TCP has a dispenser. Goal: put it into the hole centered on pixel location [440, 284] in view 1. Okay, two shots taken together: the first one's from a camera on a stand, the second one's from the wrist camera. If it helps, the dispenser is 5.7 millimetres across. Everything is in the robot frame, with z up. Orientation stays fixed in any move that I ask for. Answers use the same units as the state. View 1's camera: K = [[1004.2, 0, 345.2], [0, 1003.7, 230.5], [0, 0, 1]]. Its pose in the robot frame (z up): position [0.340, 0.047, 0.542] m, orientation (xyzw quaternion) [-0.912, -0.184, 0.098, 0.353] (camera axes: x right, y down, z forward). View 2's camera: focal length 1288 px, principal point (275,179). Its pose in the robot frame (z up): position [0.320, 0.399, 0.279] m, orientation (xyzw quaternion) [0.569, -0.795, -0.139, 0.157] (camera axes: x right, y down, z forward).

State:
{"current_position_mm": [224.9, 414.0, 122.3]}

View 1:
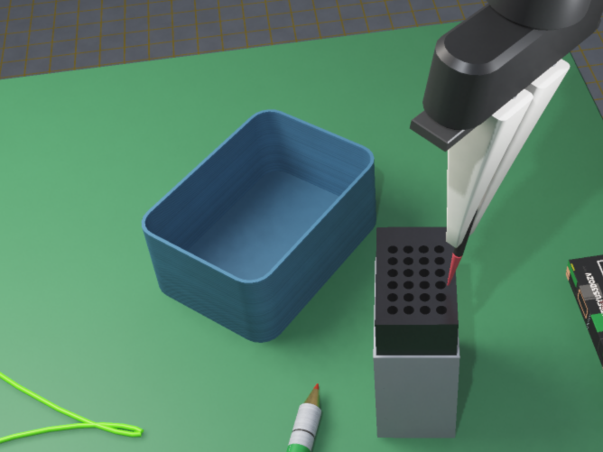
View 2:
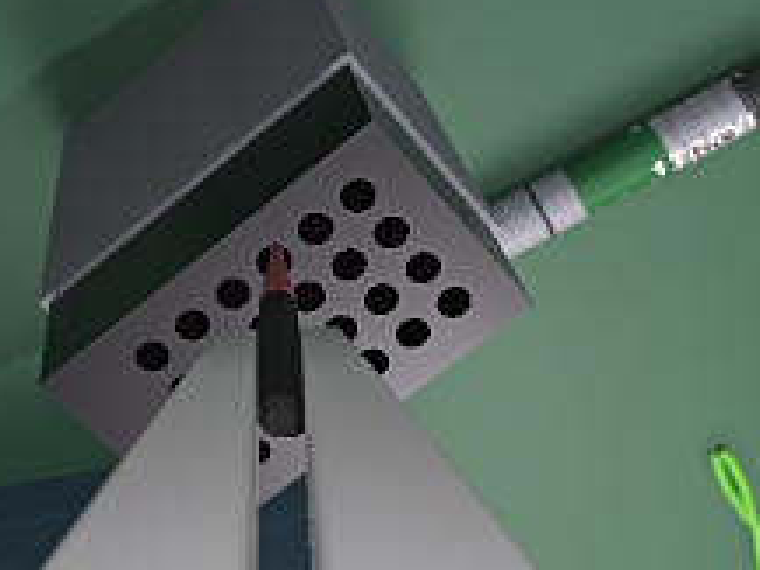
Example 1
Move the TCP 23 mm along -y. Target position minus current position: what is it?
[0.0, -23.0, 0.0]
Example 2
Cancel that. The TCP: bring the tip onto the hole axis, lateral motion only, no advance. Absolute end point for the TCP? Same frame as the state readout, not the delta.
[219.6, 415.7, 122.3]
